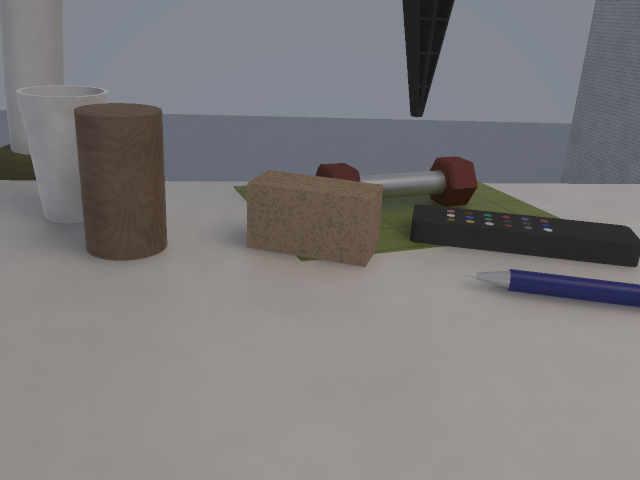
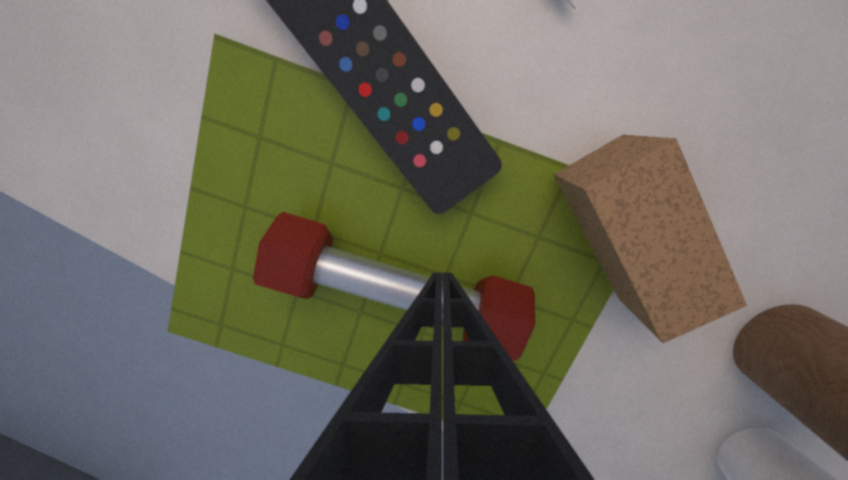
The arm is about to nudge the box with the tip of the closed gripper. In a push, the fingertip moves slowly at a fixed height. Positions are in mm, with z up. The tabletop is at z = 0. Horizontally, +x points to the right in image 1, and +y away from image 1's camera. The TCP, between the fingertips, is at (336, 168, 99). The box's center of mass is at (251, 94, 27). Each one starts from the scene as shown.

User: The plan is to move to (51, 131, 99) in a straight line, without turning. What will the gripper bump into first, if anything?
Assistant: The cup

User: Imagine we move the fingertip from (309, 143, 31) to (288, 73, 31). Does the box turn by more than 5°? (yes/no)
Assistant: yes

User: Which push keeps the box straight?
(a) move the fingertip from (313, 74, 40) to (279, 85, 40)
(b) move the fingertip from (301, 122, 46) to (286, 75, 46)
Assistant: (a)
